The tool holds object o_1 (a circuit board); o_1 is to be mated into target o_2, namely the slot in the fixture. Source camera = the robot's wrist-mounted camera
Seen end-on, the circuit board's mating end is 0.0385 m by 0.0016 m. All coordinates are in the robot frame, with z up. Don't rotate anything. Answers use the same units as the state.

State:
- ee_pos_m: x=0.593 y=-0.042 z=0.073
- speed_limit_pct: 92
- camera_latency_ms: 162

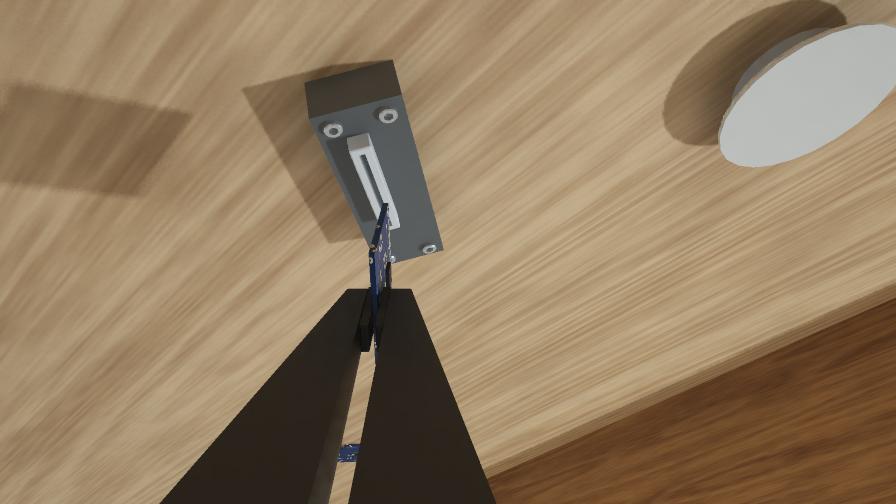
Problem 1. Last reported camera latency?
162 ms
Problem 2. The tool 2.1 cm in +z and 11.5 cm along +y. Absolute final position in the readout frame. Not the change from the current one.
x=0.593 y=0.073 z=0.094
